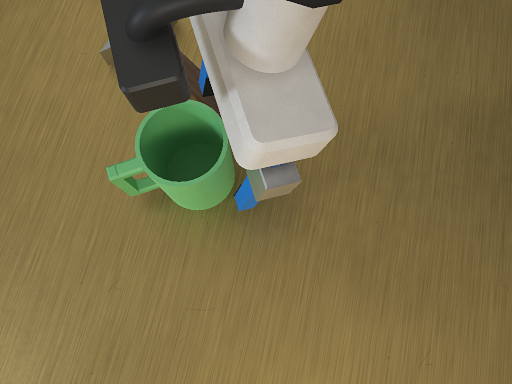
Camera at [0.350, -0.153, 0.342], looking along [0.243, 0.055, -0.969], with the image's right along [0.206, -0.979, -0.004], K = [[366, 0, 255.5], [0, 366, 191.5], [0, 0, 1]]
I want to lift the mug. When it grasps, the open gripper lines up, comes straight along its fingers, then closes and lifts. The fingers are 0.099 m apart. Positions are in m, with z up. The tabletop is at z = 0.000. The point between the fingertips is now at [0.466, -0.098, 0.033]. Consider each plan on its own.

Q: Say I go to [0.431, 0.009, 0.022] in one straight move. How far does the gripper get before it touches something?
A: About 0.024 m

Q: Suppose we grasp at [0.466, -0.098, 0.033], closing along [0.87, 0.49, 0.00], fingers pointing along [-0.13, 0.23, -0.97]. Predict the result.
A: A finger catches its edge, and pushes it aside.

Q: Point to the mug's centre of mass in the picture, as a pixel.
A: [185, 164]

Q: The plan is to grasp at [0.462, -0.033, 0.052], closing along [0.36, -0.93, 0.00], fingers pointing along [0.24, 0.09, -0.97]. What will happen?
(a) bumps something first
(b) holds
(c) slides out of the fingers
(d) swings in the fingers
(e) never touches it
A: a

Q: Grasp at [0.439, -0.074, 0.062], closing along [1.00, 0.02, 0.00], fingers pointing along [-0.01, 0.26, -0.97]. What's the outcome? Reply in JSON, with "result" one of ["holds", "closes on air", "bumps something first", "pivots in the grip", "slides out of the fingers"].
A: {"result": "holds"}

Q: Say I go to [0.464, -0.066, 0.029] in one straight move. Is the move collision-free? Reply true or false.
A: false

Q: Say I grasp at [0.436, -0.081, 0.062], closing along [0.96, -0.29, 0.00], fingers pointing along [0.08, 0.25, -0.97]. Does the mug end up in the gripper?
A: Yes.

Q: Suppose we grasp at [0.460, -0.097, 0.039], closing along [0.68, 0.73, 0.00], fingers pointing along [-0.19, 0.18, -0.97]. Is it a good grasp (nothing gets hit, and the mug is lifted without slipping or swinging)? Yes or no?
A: No

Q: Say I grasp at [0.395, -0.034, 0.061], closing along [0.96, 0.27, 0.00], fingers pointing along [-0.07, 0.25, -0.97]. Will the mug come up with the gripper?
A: Yes

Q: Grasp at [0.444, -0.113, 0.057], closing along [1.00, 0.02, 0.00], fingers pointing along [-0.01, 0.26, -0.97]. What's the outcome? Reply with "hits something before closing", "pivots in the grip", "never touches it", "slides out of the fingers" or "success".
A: slides out of the fingers
